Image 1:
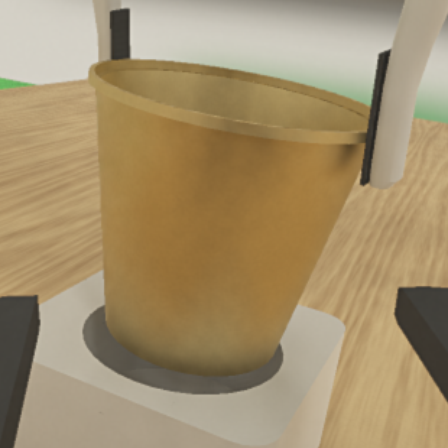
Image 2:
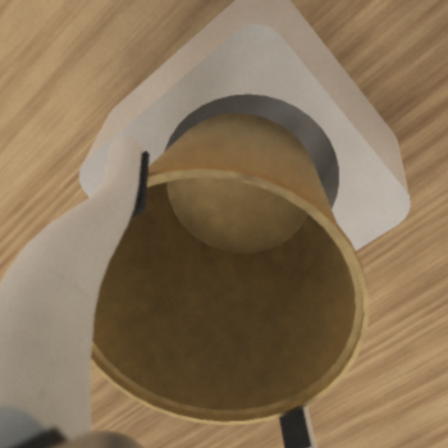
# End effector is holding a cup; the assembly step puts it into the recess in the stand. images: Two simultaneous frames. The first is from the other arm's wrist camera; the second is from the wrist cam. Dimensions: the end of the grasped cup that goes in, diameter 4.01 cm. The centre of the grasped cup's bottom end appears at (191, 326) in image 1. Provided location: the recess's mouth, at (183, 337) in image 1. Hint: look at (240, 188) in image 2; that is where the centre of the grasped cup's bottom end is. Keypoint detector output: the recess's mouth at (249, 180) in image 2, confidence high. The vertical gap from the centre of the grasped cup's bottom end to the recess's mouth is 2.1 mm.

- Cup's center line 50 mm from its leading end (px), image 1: (232, 117)
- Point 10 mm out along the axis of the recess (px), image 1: (188, 298)
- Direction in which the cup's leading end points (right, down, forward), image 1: [-0.16, 0.92, 0.35]
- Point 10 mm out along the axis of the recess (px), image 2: (247, 199)
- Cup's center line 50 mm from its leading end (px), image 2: (216, 296)
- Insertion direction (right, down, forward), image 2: [0.07, -0.62, 0.78]
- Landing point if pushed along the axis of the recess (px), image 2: (240, 184)
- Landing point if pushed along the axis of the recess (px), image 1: (189, 334)
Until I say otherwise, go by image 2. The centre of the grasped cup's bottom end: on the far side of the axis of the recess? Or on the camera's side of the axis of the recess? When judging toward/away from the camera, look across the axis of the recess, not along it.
Far side
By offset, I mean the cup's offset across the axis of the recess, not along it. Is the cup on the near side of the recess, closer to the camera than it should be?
No
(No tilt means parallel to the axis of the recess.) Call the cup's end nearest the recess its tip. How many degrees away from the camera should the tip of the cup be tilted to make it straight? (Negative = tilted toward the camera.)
-3°
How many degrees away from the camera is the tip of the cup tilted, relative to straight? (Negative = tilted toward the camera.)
3°
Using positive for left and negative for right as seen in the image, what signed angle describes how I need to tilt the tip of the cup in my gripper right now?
2°
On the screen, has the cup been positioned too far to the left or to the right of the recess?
It has been positioned too far to the left.
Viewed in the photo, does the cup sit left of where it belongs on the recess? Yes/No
Yes
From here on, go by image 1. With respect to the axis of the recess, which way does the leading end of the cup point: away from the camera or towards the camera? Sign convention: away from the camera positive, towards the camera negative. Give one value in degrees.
+2
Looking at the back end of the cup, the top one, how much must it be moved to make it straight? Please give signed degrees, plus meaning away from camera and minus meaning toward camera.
+2°
